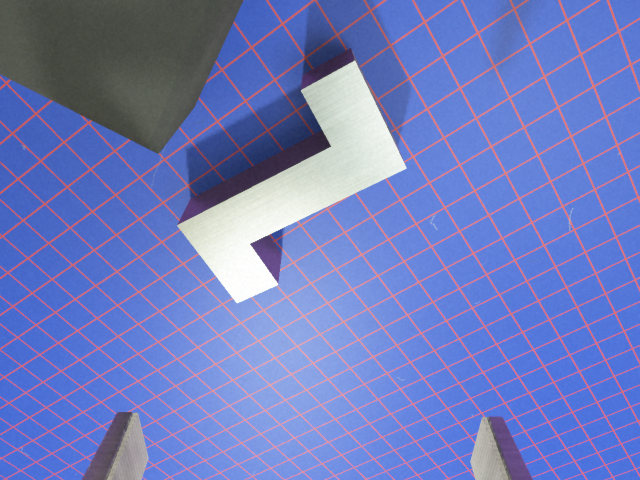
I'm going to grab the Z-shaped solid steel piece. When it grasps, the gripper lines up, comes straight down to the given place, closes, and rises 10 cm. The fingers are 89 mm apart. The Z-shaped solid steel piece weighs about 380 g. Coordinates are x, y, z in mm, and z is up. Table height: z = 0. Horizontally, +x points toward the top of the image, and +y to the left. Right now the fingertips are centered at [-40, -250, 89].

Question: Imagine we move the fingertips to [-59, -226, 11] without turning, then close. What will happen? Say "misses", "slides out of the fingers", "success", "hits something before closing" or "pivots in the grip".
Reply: misses

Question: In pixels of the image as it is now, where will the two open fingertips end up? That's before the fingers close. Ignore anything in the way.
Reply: [150, 311] and [362, 314]

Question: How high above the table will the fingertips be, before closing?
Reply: 11 mm
